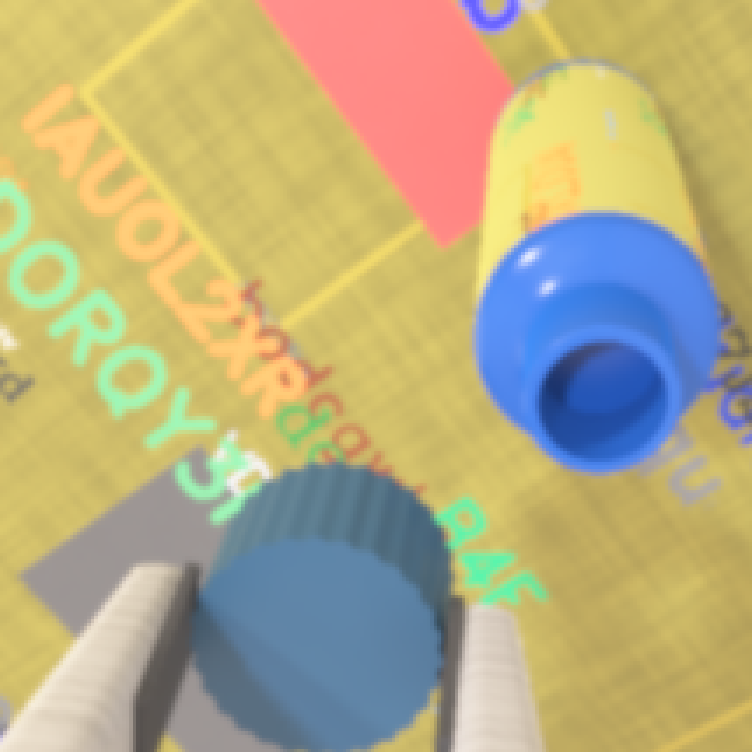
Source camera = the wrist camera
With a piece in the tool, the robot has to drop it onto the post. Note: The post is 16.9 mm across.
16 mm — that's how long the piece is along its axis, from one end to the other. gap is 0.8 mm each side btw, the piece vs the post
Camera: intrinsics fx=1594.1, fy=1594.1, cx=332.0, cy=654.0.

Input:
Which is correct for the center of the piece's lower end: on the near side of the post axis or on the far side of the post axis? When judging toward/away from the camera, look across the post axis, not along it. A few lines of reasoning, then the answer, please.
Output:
Leading end at (337, 568), post at (602, 402)
Gap along the axis ≈ 25.6 mm
Pushed straight on, it lands at (361, 459)
Its miss has a component of 71.7 px to the far side
Scale that way ≈ 8.54 px/mm
Offset = 71.7 / 8.54 = 8.4 mm
So: far side
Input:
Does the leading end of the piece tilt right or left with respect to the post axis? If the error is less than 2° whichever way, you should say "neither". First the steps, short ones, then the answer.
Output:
Leading end at (337, 568)
10 mm back along its center line: (323, 619)
If it were straight, that would be at (325, 619)
The difference has a component of 2.2 px left
At about 10.85 px/mm, that's 2.2 / 10.85 = 0.2 mm
Its rear end leans asin(0.2 / 10) = 1° that way, so its leading end points right
So: neither
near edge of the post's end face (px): (611, 326)
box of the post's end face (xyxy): [522, 326, 682, 474]
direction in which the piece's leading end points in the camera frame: [0.13, -0.51, 0.85]
